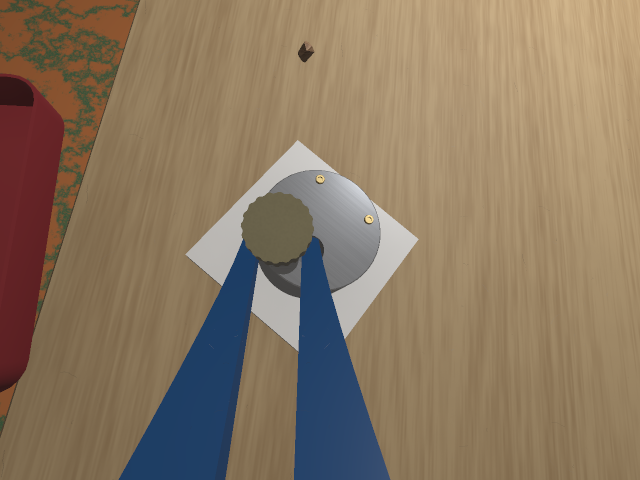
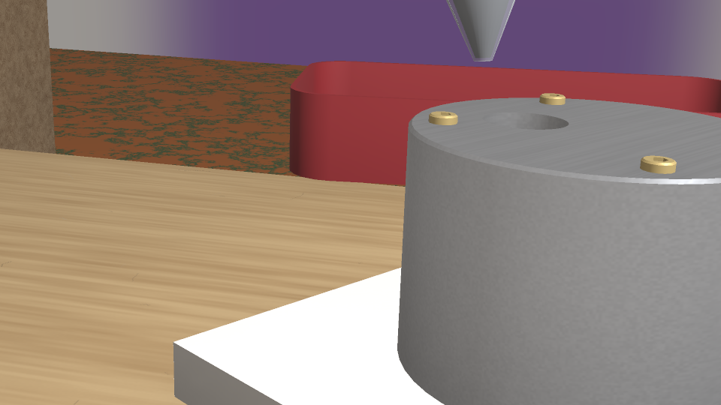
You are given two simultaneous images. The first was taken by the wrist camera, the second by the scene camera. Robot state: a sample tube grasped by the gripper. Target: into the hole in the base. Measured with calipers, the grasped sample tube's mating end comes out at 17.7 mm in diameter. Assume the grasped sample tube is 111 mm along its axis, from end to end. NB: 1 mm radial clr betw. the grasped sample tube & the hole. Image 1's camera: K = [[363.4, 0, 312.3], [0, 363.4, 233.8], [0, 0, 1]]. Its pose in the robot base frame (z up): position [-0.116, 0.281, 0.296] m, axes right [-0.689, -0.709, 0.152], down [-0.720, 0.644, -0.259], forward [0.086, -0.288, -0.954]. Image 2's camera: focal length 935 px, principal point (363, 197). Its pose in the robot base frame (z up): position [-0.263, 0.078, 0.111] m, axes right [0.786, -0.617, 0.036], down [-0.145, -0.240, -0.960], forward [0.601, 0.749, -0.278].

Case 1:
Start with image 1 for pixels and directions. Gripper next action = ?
Tilt the sample tube's top 5.1 deg to the right and 5.6 deg toward the top of the picture, pivoting on its tip. Shift the sample tube 17.2 mm to the right and 10.2 mm toward the top of the picture. Then push it straight in.
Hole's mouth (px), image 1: (309, 249)
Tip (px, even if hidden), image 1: (283, 261)
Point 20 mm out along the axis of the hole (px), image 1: (314, 242)
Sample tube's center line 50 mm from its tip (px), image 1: (281, 251)
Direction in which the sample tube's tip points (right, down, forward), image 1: [-0.06, 0.17, 0.98]
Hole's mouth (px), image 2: (525, 120)
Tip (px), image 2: (483, 61)
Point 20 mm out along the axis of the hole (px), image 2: (532, 33)
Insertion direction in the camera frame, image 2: [-0.04, 0.96, 0.28]
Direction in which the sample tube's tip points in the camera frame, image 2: [0.05, 0.98, 0.18]
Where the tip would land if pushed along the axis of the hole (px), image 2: (480, 104)
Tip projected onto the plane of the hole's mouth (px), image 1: (282, 264)
